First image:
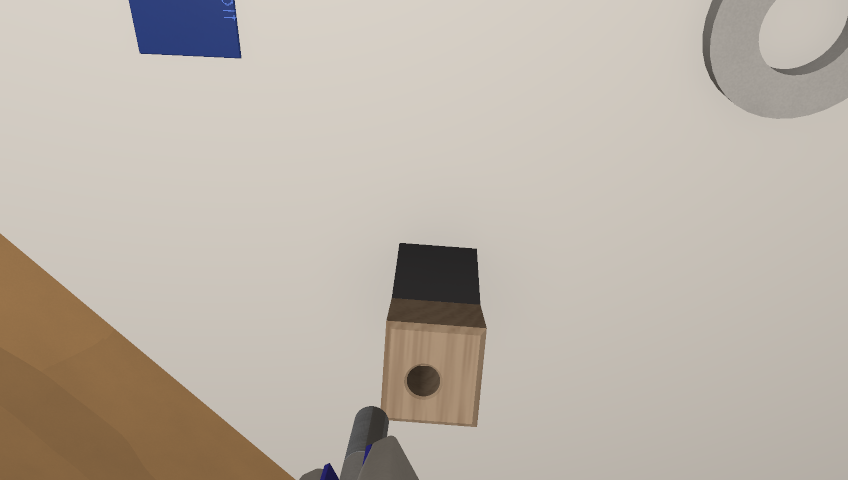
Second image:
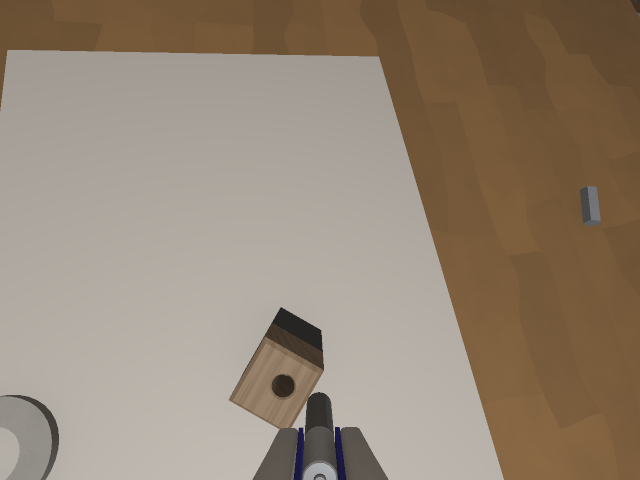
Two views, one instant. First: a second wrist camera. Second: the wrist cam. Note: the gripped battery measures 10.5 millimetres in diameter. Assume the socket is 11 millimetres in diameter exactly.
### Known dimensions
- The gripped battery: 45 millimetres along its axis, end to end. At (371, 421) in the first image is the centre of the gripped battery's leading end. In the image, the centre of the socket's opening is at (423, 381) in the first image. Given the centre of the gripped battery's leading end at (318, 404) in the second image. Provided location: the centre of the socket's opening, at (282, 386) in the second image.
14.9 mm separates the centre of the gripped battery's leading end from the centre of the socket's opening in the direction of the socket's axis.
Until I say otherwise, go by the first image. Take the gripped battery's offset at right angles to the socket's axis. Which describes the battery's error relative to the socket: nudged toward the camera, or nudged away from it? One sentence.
It's nudged away from the camera.
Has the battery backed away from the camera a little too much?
Yes
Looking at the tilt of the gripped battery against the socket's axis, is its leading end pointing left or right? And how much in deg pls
0°
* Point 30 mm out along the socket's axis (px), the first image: (421, 426)
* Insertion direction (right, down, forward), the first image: [0.02, -0.19, 0.98]
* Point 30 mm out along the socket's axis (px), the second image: (274, 421)
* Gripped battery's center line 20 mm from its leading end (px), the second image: (319, 431)
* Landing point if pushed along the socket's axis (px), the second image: (318, 388)
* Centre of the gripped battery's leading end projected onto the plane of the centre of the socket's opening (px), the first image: (376, 399)
